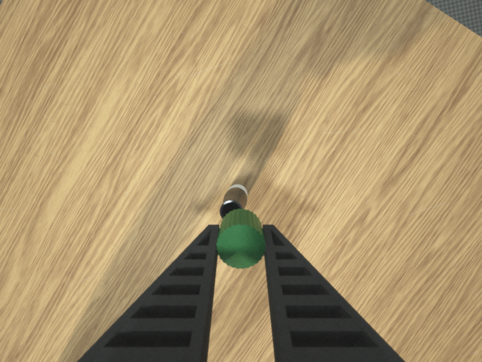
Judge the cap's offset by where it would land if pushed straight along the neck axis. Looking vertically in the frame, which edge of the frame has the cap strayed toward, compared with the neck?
The bottom edge
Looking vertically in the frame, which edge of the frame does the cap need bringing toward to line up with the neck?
The top edge
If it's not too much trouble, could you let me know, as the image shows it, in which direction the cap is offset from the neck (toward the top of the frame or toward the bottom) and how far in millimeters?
Toward the bottom of the frame, 2.0 mm
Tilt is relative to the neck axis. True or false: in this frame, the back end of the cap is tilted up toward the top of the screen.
False
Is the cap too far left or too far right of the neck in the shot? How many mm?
Right, 6.9 mm
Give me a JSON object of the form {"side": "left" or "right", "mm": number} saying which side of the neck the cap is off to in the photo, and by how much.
{"side": "right", "mm": 6.9}
